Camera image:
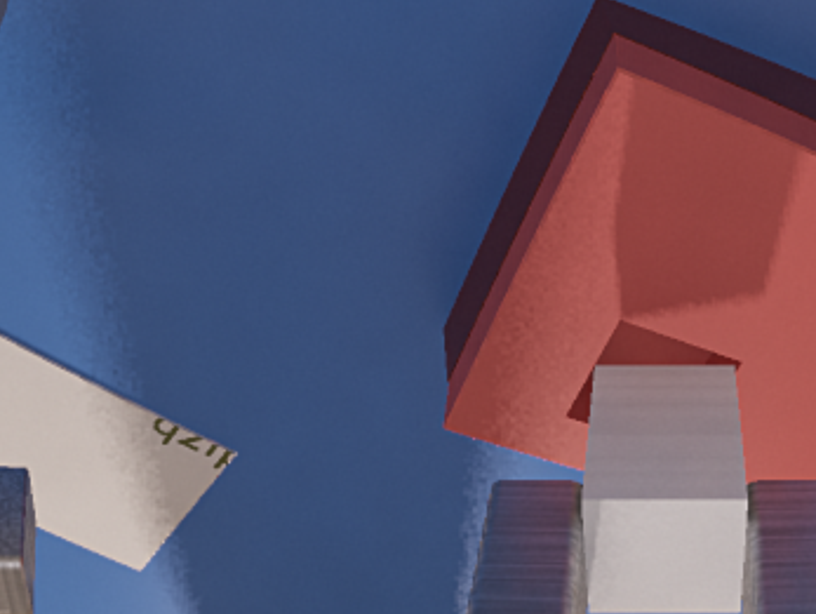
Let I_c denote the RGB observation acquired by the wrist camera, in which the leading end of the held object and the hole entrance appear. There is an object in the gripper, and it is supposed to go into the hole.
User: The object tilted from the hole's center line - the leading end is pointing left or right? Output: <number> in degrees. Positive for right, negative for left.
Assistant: 3.9

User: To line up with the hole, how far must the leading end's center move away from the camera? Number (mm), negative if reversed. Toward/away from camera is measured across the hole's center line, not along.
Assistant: 2.3

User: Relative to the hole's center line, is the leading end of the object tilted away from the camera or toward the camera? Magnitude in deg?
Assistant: Away, 6.0°

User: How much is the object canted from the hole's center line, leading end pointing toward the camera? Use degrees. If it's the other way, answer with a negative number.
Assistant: -6.0

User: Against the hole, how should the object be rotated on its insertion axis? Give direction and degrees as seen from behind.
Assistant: Clockwise 26.1°

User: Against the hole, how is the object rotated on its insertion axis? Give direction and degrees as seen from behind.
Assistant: Anticlockwise 26.1°

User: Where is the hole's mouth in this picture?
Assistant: [652, 390]

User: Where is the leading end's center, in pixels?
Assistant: [664, 422]

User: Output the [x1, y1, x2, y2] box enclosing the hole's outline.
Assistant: [565, 319, 742, 452]

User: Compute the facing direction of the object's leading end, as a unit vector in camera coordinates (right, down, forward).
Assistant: [0.00, -0.52, 0.85]

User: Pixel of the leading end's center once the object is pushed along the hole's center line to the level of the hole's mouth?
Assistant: [659, 379]

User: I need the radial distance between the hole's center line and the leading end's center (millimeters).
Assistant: 2.7 mm

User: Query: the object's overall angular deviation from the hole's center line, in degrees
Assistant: 7.2°
